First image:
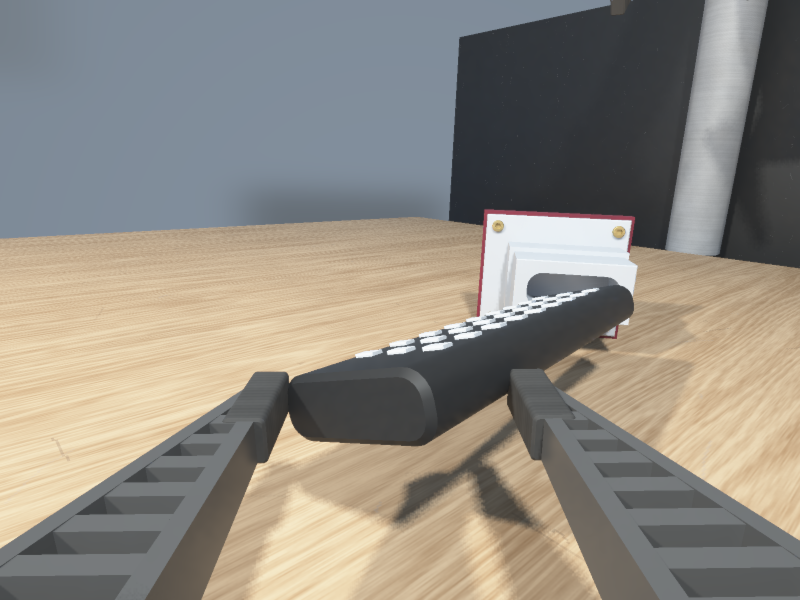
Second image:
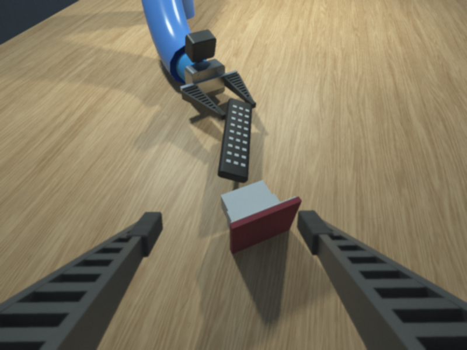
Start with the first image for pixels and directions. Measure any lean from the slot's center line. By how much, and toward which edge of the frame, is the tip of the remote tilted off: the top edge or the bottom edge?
4° toward the bottom edge

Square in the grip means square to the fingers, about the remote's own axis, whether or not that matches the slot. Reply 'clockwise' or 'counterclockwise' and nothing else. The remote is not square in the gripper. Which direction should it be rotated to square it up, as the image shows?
clockwise

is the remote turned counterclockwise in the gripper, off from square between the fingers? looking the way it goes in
yes

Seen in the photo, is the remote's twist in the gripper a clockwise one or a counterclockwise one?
It's a counterclockwise twist.

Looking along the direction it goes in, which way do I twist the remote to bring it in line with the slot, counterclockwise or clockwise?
Twist it 18° clockwise.

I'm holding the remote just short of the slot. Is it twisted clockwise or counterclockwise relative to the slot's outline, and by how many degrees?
Counterclockwise, 18 degrees.

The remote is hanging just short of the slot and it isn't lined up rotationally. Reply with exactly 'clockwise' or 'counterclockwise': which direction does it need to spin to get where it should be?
clockwise

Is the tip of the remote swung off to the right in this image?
Yes.

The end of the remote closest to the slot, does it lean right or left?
It leans right.

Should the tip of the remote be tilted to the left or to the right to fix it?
The tip should be tilted to the left.
